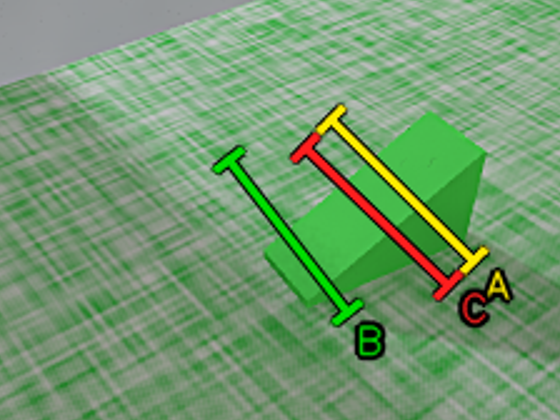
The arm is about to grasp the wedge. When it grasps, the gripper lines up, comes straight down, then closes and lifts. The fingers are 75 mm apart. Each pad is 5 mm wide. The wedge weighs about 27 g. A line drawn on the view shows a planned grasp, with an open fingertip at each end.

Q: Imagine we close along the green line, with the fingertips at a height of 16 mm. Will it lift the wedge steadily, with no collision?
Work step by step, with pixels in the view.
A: Open fingertips: [229, 160] and [347, 312]
Way in: clear.
Between the pads: nothing. They close 10 mm short of it.
Answer: No
